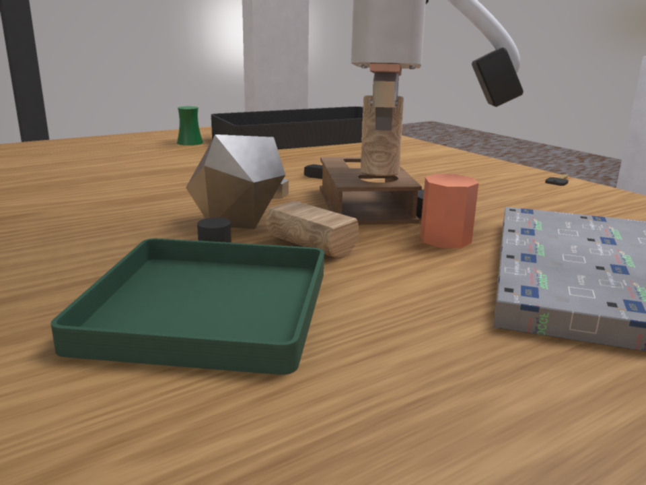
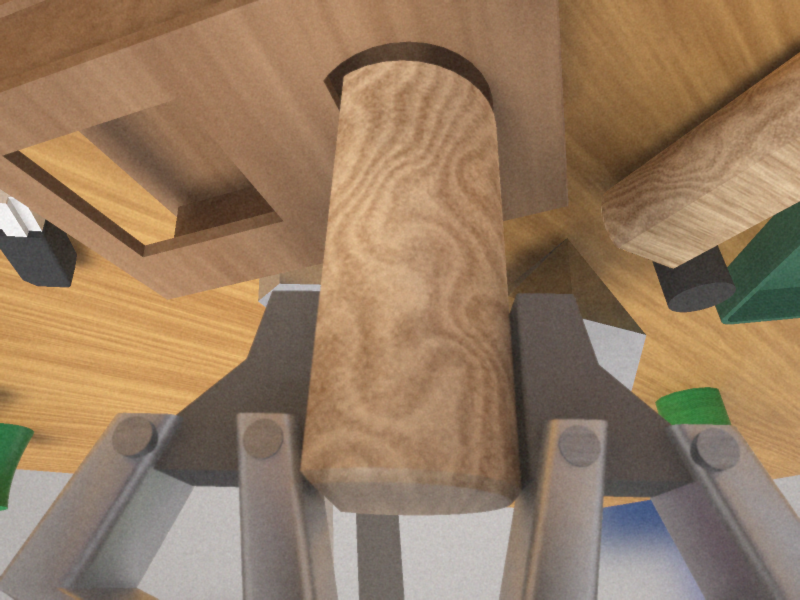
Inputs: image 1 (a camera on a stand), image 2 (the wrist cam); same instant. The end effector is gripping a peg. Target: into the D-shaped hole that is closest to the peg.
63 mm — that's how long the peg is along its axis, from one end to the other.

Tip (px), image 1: [379, 173]
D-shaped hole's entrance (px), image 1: [378, 177]
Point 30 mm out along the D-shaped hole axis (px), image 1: [380, 141]
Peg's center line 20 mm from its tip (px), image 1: [381, 149]
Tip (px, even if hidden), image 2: [404, 132]
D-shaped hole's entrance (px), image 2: [402, 122]
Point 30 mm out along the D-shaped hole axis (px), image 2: [417, 259]
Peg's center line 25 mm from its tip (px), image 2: [400, 250]
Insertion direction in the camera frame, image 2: [-0.08, -0.88, 0.47]
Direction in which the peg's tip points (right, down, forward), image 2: [0.03, -0.89, 0.46]
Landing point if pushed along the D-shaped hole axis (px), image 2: [402, 117]
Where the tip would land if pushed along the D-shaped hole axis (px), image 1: [379, 177]
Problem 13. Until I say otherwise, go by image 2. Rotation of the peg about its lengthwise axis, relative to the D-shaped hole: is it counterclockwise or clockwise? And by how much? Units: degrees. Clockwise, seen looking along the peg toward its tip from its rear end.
15° clockwise
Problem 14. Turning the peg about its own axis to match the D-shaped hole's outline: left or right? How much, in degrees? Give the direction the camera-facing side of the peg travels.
15° left
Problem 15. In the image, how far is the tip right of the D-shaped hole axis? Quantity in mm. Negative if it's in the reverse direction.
+0.2
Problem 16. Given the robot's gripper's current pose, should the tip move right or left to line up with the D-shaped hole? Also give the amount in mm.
0.2 mm left
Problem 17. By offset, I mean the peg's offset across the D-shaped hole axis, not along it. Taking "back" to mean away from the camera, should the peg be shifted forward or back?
back
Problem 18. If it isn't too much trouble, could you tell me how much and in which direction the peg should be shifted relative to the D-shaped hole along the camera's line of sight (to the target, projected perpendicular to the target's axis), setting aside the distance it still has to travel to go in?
1.1 mm away from the camera
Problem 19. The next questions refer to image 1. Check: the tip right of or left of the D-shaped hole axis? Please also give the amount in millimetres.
1.1 mm right
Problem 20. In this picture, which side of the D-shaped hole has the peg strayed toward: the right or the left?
It has strayed toward the right.
